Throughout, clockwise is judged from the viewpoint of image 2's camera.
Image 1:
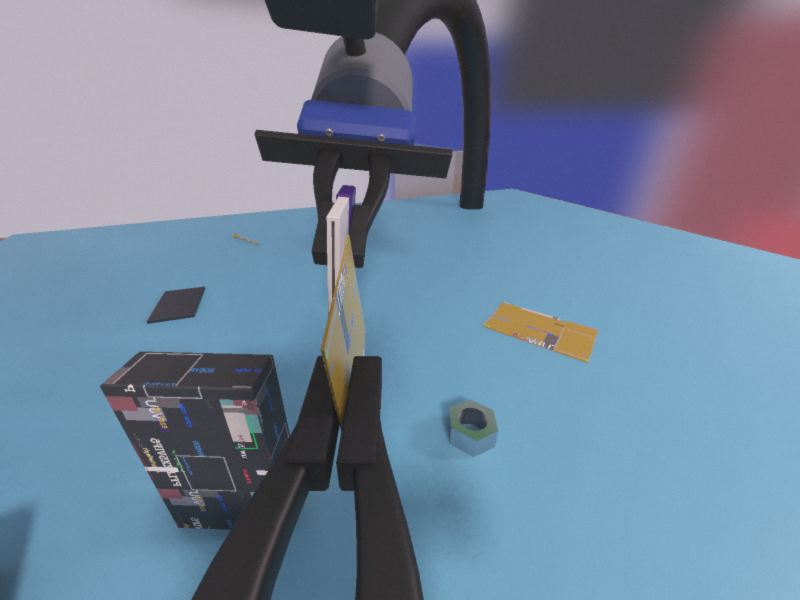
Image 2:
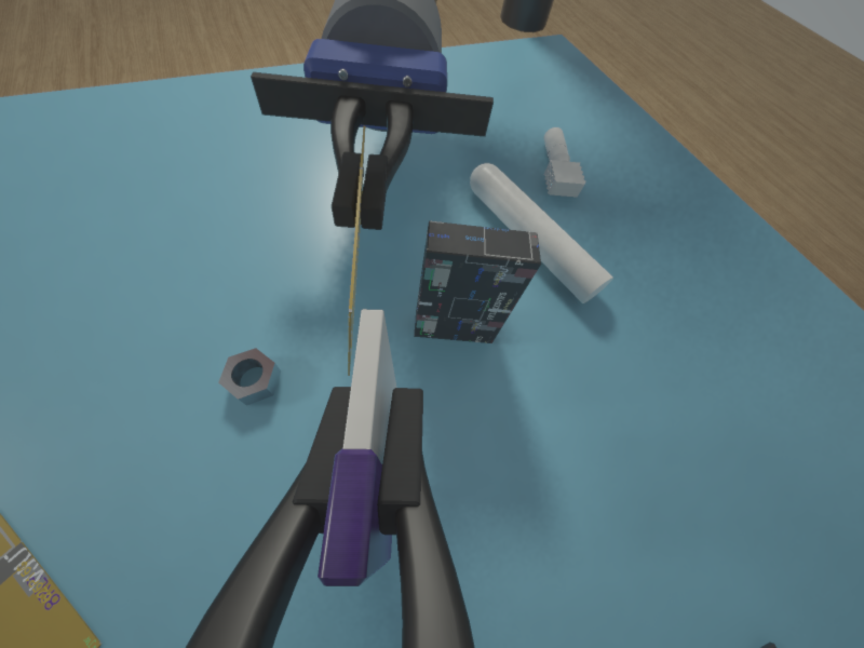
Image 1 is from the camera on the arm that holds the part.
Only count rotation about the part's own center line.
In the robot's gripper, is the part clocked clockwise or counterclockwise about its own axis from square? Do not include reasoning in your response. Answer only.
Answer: clockwise
